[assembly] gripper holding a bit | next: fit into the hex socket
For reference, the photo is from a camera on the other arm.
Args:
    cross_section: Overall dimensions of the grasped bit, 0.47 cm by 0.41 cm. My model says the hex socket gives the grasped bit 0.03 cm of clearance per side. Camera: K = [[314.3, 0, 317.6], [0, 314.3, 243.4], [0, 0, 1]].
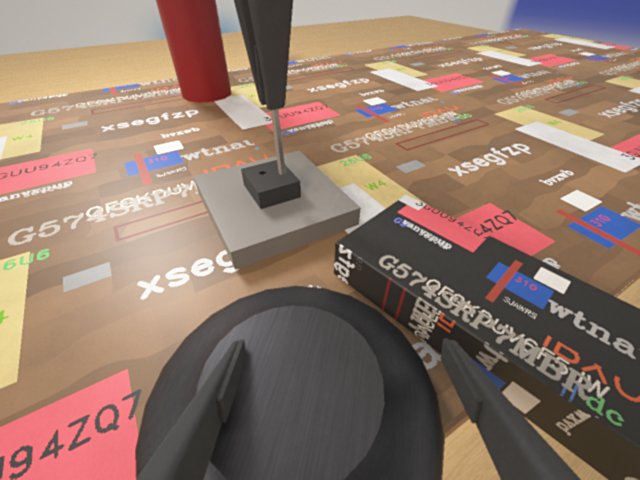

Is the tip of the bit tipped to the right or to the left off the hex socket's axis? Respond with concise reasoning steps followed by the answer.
Tip at (282, 173)
30 mm back along its center line: (276, 124)
If it were straight, that would be at (278, 125)
The difference has a component of 1.9 px to the left
At about 1.81 px/mm, that's 1.9 / 1.81 = 1.0 mm
Its top leans asin(1.0 / 30) = 2° that way, so its tip points to the right
Answer: right
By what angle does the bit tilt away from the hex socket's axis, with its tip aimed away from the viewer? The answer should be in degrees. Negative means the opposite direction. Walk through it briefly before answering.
Tip at (282, 173)
30 mm back along its center line: (276, 124)
If it were straight, that would be at (278, 125)
The difference has a component of 1.3 px away from the viewer
At about 0.73 px/mm, that's 1.3 / 0.73 = 1.8 mm
Its top leans asin(1.8 / 30) = 3° that way, so its tip points toward the viewer
Answer: -3
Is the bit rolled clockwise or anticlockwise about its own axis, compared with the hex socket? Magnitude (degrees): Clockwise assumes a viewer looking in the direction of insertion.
Can't tell exactly from this view: probably between 34 deg clockwise and 27 deg anticlockwise. I'd look again from closer, or from another side.
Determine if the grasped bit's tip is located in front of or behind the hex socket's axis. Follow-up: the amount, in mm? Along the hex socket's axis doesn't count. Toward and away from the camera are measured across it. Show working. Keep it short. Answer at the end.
Tip at (282, 173), hex socket at (262, 172)
Gap along the axis ≈ 7.6 mm
Pushed straight in, it lands at (283, 183)
Its miss has a component of 12.7 px toward the viewer
Scale that way ≈ 0.81 px/mm
Offset = 12.7 / 0.81 = 15.7 mm
Answer: 15.7 mm in front
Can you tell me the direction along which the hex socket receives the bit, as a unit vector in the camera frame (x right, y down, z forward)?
[0.00, 0.73, 0.68]
